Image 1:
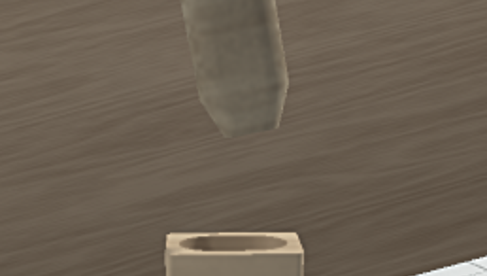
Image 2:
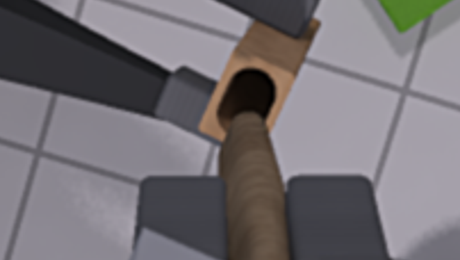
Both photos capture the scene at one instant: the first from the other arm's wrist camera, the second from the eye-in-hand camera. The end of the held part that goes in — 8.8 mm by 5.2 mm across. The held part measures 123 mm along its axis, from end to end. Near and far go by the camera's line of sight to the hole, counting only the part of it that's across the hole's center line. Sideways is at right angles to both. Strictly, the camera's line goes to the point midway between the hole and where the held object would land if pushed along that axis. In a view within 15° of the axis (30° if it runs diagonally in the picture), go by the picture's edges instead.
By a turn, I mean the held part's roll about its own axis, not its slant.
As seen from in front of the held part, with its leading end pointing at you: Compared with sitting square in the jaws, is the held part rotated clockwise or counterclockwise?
Counterclockwise
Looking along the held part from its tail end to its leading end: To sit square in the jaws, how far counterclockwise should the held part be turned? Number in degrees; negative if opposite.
25
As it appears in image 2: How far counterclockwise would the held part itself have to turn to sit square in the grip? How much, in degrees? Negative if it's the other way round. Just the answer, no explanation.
25
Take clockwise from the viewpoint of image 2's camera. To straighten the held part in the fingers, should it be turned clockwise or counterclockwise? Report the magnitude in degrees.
Counterclockwise, 25°
